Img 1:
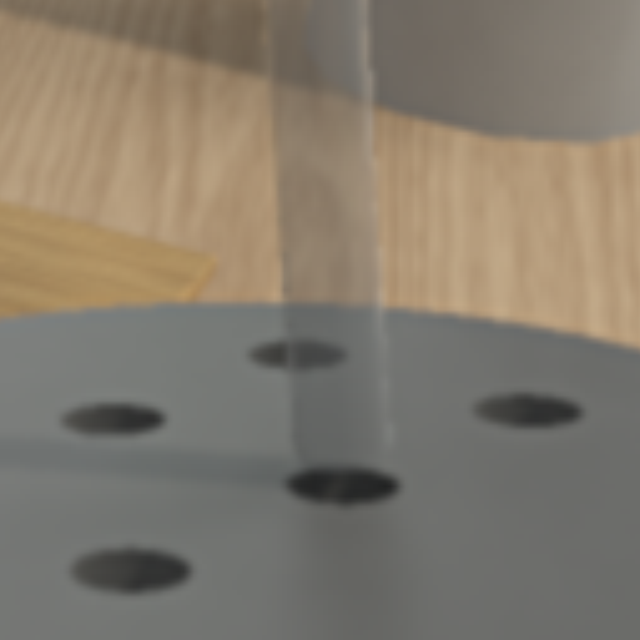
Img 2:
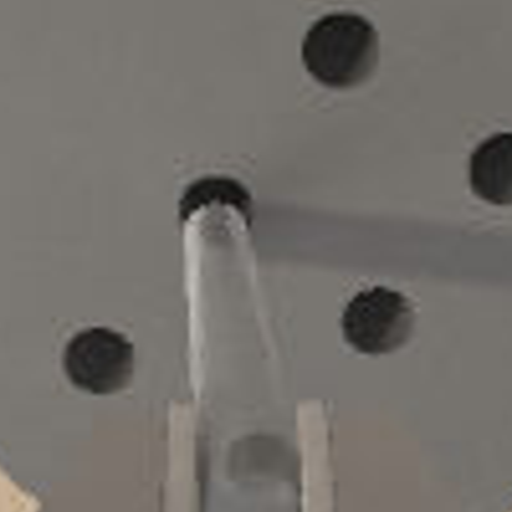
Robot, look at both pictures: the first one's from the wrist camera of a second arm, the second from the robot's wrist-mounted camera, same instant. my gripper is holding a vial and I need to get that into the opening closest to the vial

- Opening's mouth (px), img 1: [342, 485]
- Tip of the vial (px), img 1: [342, 454]
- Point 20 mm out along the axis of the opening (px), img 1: [341, 260]
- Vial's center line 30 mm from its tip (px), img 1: [321, 124]
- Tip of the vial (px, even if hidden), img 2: [216, 231]
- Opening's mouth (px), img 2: [216, 211]
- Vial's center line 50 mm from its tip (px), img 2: [235, 379]
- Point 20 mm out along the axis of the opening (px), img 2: [213, 273]
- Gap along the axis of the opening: 2.1 mm
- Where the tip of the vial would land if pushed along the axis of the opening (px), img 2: [216, 225]
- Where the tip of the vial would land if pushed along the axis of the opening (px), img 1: [342, 477]
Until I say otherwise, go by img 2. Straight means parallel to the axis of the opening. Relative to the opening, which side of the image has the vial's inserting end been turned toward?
Left
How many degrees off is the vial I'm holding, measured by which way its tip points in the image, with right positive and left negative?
-2.6°
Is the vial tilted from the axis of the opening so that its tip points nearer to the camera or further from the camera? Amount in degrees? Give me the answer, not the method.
Further, 5.8°
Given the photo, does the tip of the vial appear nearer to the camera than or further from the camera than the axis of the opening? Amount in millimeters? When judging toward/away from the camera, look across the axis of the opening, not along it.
Further, 1.9 mm
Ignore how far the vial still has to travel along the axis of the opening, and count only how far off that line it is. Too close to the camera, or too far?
Too far.
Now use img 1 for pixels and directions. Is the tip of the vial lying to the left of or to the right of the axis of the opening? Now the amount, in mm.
0.0 mm
